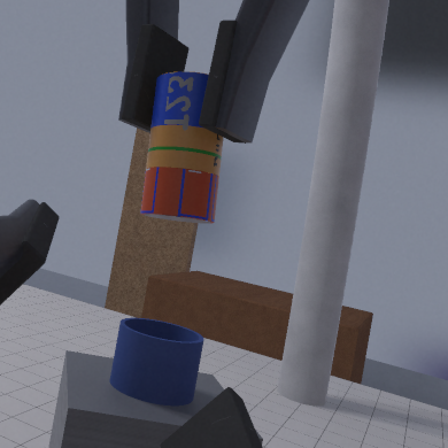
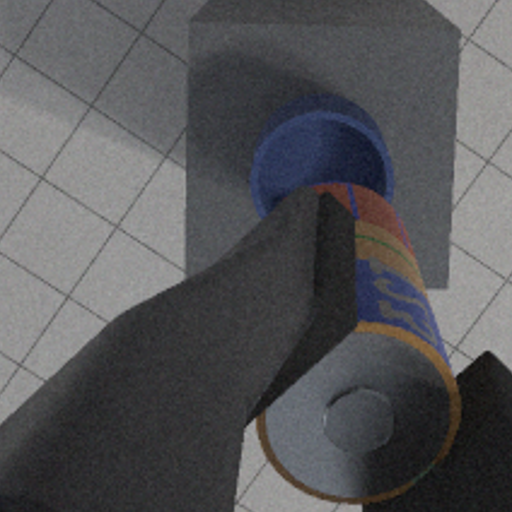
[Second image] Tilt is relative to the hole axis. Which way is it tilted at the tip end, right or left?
left

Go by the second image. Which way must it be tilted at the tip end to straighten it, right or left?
right

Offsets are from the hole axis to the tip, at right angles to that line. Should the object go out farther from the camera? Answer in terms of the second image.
No

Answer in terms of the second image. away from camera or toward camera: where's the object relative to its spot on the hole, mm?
away from camera, 2.1 mm

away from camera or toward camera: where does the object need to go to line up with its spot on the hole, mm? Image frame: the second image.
toward camera, 2.1 mm

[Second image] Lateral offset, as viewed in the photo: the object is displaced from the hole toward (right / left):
Right

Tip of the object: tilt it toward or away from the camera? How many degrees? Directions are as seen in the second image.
Away, 6°

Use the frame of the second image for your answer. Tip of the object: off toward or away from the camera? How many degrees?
Toward, 6°
